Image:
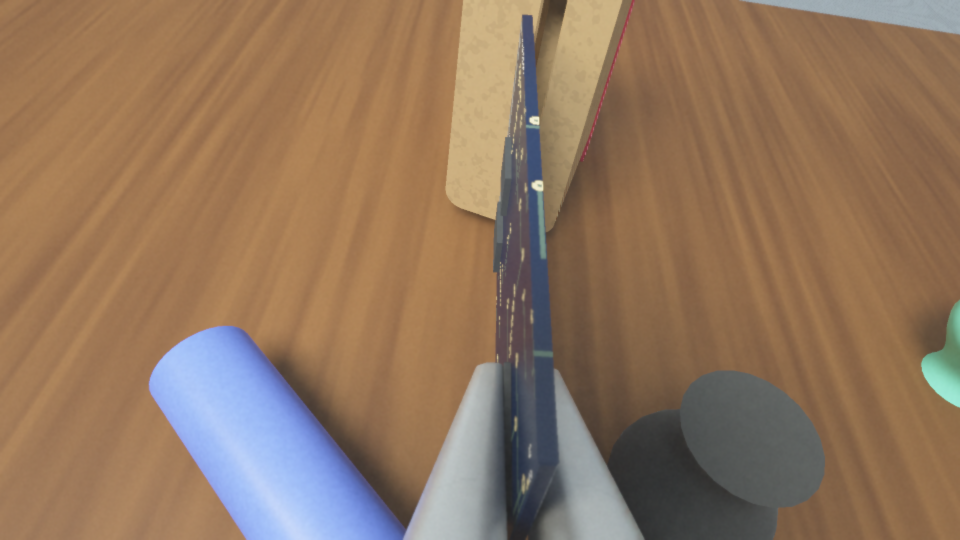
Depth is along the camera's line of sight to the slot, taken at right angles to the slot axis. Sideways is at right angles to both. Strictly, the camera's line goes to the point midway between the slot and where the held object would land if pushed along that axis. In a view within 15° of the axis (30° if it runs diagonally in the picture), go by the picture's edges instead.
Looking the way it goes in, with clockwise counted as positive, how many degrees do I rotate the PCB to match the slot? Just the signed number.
+2.9
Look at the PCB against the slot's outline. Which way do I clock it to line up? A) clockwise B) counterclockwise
A
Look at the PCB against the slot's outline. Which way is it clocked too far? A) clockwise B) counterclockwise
B
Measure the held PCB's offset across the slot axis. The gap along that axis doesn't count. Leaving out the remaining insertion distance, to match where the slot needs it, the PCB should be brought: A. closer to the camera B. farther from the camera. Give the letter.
A
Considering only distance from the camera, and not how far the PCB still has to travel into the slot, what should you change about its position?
Move it closer to the camera
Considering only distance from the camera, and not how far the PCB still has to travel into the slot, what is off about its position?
It is too far from the camera
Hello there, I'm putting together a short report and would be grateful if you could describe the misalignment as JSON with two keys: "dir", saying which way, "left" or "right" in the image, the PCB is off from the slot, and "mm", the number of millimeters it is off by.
{"dir": "left", "mm": 2}
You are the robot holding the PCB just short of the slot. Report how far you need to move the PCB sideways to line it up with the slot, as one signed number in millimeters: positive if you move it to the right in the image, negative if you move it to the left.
+2 mm
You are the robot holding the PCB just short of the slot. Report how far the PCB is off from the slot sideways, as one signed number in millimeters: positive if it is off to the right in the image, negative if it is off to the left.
-2 mm
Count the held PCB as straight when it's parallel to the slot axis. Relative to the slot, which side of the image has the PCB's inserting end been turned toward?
Left
